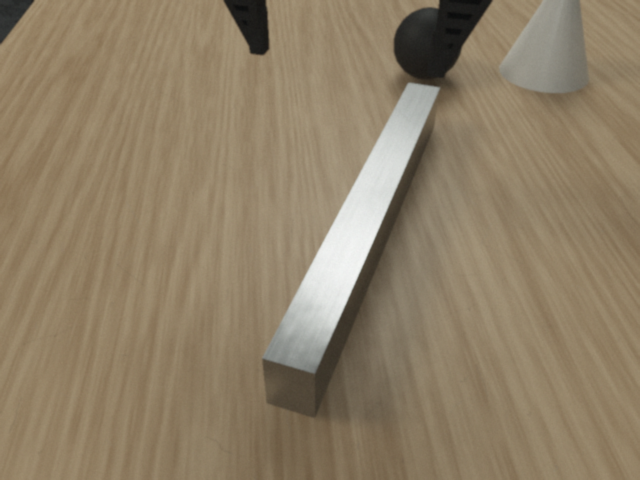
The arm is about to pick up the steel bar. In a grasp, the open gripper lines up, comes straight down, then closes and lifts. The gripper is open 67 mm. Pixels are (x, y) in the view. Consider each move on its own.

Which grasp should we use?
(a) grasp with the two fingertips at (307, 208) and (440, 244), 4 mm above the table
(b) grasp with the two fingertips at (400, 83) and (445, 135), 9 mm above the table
(a)

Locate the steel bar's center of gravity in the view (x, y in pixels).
(373, 208)

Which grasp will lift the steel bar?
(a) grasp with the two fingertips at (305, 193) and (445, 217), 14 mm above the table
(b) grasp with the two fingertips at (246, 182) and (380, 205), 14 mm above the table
(a)

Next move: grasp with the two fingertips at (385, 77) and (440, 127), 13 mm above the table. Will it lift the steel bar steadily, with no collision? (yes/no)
no
